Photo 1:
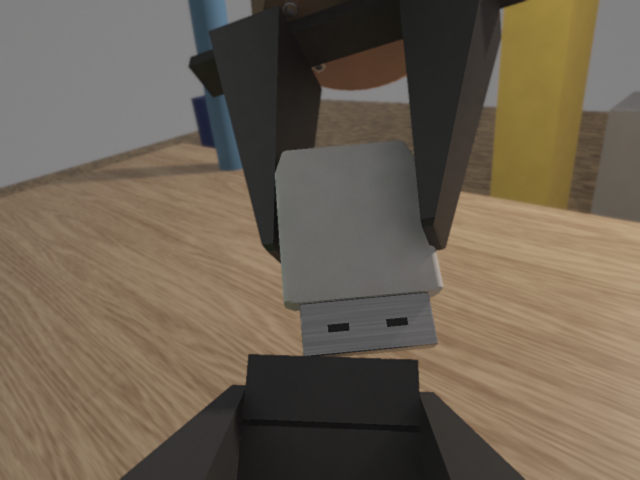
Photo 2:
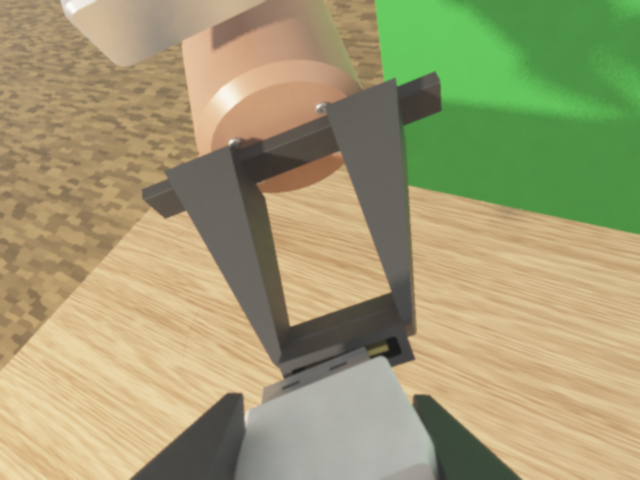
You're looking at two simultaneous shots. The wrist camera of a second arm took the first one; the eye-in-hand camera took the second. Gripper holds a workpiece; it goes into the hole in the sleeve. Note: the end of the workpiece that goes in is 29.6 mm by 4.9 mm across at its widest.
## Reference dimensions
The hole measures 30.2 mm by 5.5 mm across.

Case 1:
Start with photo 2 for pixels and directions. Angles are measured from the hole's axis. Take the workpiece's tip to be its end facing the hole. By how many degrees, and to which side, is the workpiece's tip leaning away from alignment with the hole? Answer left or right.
7 degrees, left
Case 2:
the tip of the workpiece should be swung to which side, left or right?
right
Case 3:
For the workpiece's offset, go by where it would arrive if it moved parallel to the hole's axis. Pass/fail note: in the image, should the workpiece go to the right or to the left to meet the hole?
To the right
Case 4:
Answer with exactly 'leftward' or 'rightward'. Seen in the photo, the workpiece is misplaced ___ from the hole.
leftward
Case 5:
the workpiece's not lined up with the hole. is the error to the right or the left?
to the left
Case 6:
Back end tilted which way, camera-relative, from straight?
Toward the camera.
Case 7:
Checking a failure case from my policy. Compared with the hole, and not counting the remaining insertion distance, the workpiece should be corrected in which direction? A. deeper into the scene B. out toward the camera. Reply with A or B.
B
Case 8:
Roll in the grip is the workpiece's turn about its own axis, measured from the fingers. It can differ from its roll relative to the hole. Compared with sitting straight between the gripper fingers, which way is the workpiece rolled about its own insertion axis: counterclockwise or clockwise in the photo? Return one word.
counterclockwise
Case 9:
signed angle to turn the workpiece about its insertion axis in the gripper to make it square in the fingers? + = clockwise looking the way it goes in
+22°
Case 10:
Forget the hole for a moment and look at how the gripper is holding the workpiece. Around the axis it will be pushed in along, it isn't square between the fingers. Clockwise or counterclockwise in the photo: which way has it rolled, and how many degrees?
counterclockwise, 22 degrees
